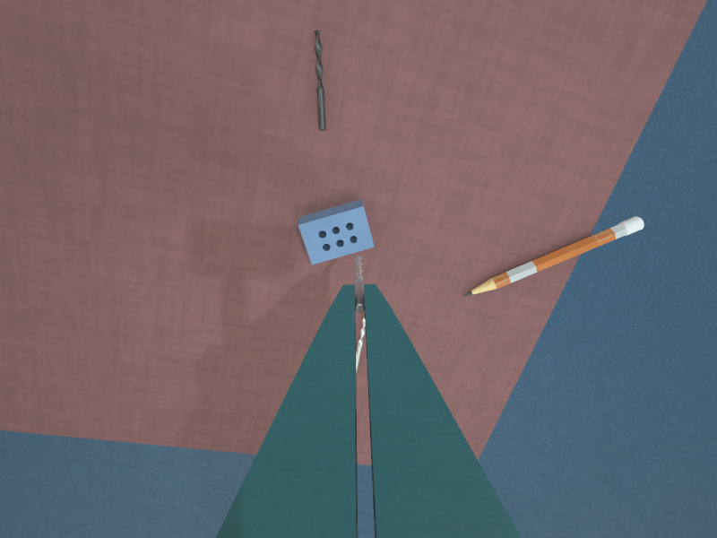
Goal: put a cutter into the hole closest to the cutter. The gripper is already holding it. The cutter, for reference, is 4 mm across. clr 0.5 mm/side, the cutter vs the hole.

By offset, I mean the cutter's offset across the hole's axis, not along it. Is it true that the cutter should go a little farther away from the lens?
Yes
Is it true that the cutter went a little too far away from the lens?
No
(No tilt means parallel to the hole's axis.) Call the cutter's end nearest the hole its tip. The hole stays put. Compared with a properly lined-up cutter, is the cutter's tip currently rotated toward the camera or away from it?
The tip is rotated 2° away from the camera.
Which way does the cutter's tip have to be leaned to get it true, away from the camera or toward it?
Toward
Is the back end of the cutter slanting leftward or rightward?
It slants leftward.
